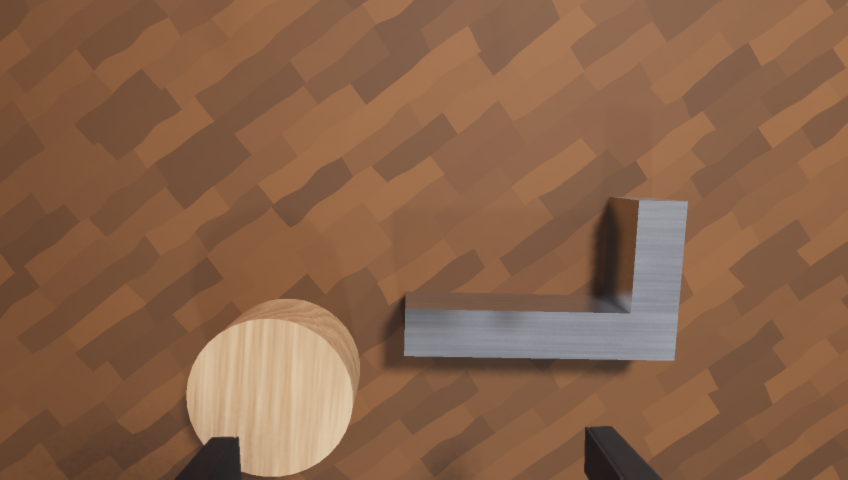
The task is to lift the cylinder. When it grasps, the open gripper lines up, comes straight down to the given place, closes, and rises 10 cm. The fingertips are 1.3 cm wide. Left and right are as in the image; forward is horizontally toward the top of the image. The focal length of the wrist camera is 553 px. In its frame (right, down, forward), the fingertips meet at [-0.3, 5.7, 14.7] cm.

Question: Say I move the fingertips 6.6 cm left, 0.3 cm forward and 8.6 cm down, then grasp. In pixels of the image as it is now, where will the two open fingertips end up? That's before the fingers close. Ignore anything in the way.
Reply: [141, 348] and [362, 343]

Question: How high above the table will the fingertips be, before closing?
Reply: 1.4 cm

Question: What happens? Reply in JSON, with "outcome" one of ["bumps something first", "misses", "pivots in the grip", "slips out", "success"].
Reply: {"outcome": "success"}

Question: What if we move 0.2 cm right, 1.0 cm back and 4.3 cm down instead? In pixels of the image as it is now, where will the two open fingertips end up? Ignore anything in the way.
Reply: [285, 423] and [550, 415]

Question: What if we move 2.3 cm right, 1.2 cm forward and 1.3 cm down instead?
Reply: [333, 395] and [650, 387]

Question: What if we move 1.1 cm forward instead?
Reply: [239, 420] and [585, 410]

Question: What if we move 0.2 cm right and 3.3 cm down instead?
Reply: [278, 405] and [558, 398]

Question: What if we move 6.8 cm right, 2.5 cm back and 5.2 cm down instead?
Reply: [473, 448] and [719, 441]

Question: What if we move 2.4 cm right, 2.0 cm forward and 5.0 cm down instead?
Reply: [349, 331] and [608, 325]

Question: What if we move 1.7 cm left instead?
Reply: [175, 460] and [521, 450]
